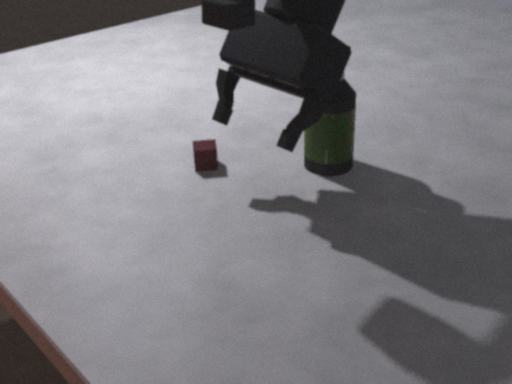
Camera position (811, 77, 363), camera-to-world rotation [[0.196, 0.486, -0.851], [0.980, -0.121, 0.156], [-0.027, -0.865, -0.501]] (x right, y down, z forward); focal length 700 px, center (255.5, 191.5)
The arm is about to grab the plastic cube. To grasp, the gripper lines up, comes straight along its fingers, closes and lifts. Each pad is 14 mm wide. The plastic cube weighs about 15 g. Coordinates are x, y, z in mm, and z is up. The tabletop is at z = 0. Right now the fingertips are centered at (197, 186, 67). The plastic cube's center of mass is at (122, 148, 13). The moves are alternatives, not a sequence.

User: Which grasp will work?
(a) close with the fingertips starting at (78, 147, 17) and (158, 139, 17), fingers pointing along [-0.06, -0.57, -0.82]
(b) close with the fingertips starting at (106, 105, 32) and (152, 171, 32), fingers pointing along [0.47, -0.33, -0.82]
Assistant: (a)

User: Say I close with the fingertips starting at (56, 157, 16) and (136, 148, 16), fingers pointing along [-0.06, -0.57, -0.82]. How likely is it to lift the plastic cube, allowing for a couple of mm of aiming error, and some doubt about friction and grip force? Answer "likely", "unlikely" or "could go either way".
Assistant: could go either way

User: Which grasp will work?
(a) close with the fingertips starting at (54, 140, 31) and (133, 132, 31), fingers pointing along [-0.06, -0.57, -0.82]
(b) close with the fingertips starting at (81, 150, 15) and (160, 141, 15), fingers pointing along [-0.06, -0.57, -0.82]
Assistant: (b)

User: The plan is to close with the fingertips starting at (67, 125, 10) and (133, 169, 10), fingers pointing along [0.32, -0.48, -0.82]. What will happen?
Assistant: It slips out as the fingers close.
